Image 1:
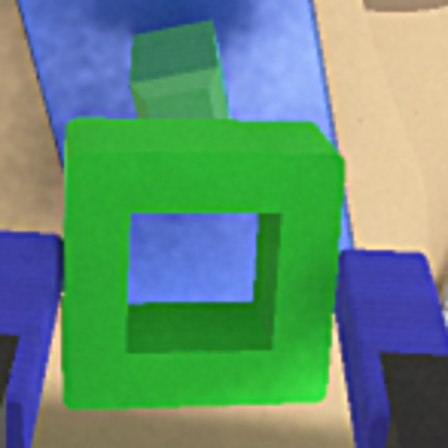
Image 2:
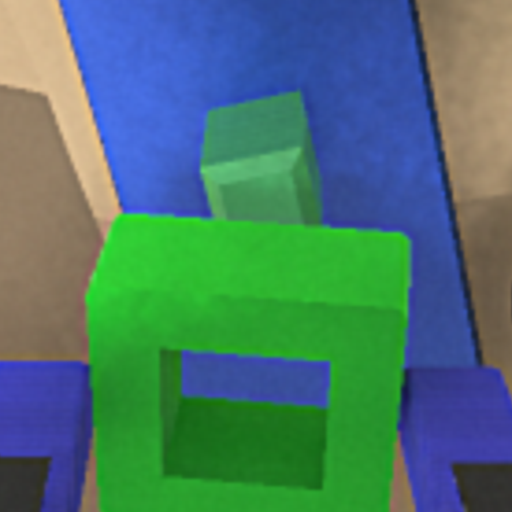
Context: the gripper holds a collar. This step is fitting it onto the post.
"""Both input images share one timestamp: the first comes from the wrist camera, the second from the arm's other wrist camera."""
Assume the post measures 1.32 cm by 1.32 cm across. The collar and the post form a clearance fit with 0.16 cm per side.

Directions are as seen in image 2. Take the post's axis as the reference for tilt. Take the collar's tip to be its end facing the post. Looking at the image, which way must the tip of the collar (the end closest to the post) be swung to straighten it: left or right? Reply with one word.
left
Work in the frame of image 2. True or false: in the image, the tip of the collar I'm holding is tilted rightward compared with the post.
True
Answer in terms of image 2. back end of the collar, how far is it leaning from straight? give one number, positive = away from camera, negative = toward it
+8°
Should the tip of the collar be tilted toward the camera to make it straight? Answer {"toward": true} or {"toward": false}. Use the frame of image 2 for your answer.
{"toward": false}
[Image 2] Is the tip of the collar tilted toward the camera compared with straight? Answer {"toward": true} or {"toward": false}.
{"toward": true}
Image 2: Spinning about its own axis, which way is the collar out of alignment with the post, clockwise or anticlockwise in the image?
It's out clockwise.
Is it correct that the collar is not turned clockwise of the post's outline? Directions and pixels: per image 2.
No
